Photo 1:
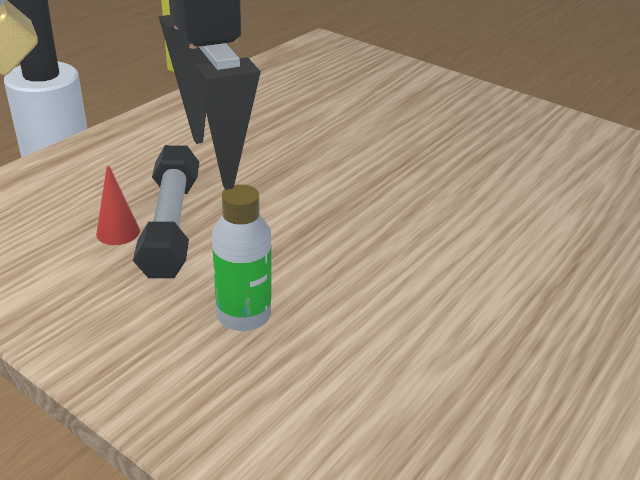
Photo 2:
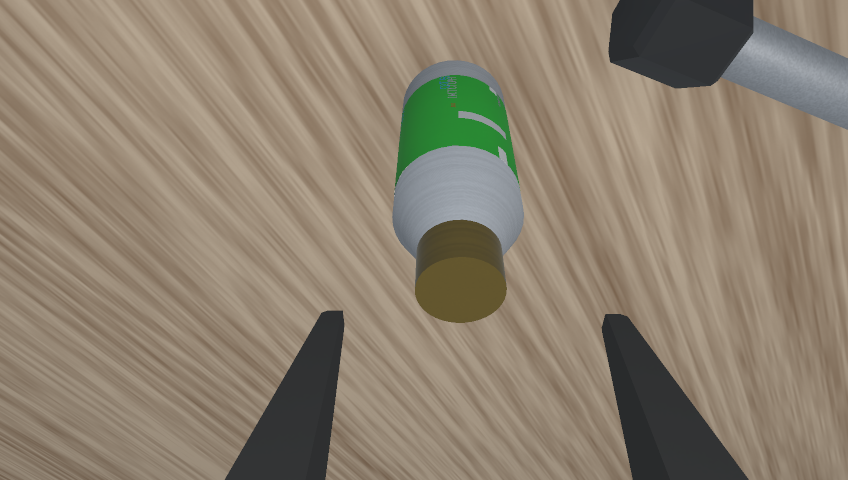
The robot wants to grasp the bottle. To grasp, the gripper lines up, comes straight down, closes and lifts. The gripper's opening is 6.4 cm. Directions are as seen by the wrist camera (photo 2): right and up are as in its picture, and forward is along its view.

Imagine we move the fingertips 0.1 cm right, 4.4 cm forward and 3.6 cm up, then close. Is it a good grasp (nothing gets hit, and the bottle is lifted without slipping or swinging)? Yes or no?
No

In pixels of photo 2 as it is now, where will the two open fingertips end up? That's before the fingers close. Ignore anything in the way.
(364, 188) and (565, 190)

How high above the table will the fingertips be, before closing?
9.1 cm
